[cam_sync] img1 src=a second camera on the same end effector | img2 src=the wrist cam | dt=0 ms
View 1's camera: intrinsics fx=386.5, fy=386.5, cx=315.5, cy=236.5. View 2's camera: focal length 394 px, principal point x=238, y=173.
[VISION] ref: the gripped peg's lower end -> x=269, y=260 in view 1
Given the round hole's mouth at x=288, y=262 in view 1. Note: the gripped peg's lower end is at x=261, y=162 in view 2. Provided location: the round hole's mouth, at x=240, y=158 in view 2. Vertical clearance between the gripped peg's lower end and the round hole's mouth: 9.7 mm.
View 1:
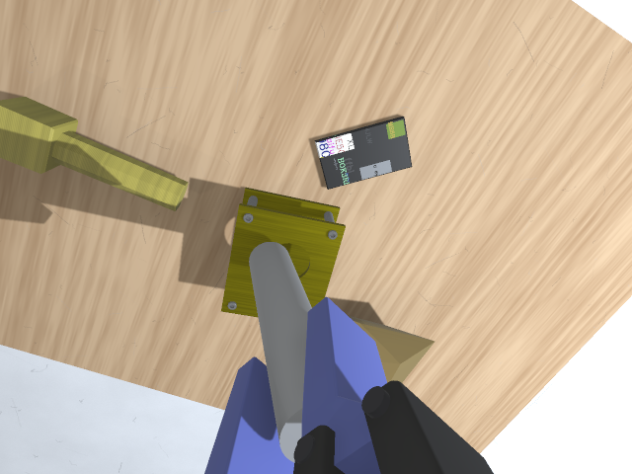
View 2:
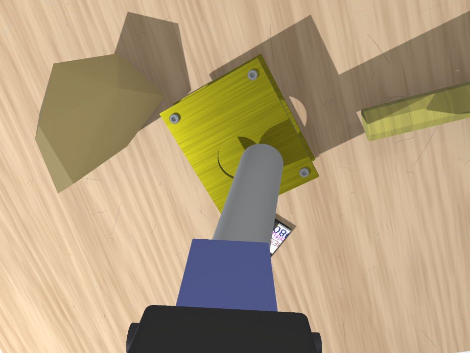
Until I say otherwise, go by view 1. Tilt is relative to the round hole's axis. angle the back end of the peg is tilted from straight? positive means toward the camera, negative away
+5.8°
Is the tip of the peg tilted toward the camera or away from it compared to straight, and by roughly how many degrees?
Away from the camera, 5.8°
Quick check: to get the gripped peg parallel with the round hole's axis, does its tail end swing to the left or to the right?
left
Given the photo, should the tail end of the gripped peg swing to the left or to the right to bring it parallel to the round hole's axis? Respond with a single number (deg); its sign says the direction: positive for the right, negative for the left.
-9.4
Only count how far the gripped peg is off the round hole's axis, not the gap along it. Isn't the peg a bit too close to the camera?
Yes
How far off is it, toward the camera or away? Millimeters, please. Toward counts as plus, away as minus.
+6 mm
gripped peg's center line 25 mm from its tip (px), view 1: x=276, y=283
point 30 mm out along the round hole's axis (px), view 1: x=288, y=294
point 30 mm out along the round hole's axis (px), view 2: x=232, y=181
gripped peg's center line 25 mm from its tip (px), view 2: x=254, y=192
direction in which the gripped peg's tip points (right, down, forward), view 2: [0.17, -0.51, 0.84]
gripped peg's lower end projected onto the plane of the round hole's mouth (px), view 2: x=262, y=156
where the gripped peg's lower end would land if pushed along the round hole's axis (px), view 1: x=270, y=251
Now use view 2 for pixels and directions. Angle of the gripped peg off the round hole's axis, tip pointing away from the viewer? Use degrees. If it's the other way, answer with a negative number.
-10.9
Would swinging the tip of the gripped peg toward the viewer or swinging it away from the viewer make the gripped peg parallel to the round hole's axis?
away
